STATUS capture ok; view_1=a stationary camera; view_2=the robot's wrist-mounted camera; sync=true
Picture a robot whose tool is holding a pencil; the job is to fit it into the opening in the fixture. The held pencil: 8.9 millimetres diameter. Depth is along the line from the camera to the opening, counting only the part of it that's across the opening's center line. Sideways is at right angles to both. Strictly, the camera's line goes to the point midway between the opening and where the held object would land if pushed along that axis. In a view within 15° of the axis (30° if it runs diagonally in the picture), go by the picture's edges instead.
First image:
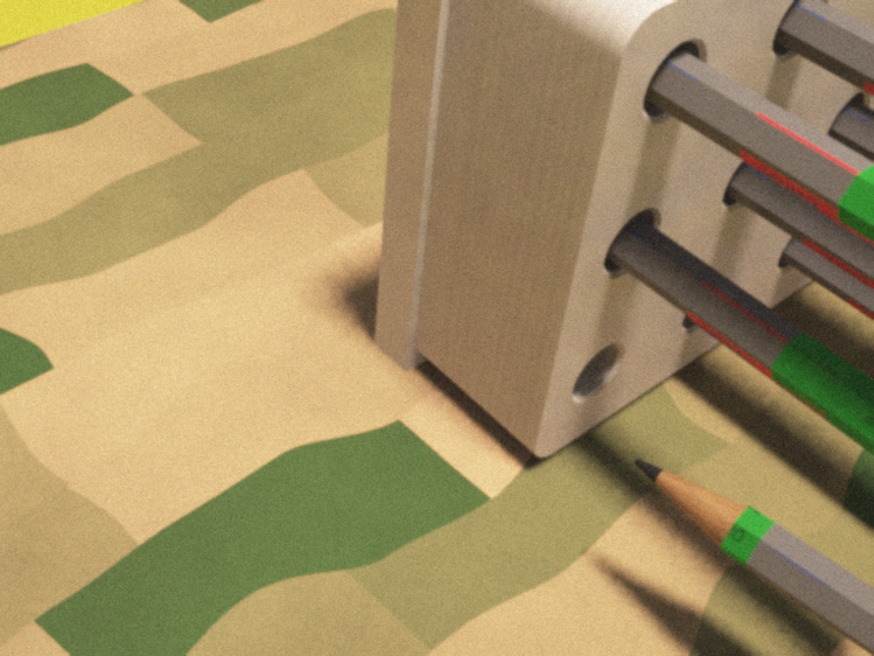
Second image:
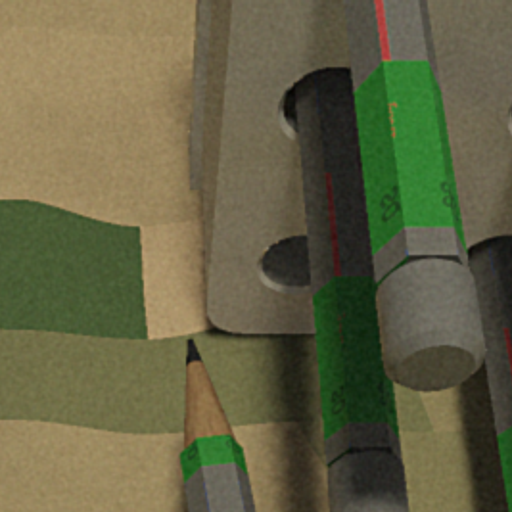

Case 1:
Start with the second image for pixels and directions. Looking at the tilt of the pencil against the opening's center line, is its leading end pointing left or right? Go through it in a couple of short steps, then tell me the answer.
Leading end at (190, 340)
20 mm back along its center line: (212, 456)
If it were straight, that would be at (193, 457)
The difference has a component of 18.9 px right
At about 7.27 px/mm, that's 18.9 / 7.27 = 2.6 mm
Its back end leans asin(2.6 / 20) = 7° that way, so its leading end points left
Answer: Left
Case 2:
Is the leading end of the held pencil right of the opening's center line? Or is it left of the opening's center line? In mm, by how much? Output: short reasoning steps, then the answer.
Leading end at (190, 340), opening at (300, 265)
Gap along the axis ≈ 23.4 mm
Pushed straight in, it lands at (186, 217)
Its miss has a component of 110.6 px left
Scale that way ≈ 6.37 px/mm
Offset = 110.6 / 6.37 = 17.4 mm
Answer: Left, 17.4 mm
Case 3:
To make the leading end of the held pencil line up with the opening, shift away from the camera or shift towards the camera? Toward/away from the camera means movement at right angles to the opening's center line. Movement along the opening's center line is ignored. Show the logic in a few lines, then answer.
The second image: leading end at (190, 340), opening at (300, 265)
The first image: leading end at (635, 460), opening at (598, 373)
Let g be the gap along the axis, d the offset away from the second image's camera, and s the offset to the right in the second image
s ≈ -17.3 mm
In the second image it looks 8.7 mm out along the axis: 0.76 g + 0.65 d + 0.04 s = 8.7
In the first image it looks 7.3 mm across the axis (down is positive): 0.55 d - 0.83 s = 7.3
Solving: g = 23.3 mm, d = -12.8 mm
Answer: Away
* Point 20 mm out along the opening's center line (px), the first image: (678, 438)
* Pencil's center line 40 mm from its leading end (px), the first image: (855, 610)
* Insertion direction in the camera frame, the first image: [-0.65, -0.57, 0.50]
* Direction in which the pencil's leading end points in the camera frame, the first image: [-0.75, -0.51, 0.43]
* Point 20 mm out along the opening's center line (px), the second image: (308, 366)
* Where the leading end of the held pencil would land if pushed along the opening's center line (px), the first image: (536, 376)
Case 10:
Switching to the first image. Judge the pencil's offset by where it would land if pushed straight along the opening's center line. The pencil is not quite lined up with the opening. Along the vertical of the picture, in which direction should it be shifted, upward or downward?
Upward
